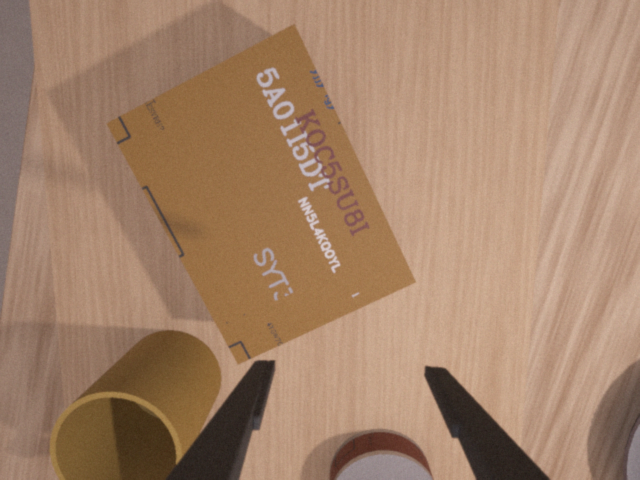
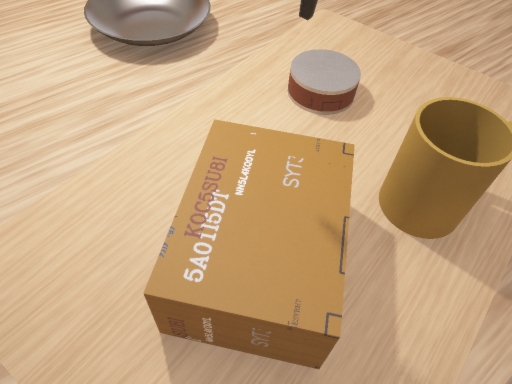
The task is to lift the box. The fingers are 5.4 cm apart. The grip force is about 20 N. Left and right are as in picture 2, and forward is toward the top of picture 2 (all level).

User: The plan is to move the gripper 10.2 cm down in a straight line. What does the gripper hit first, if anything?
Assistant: Nothing
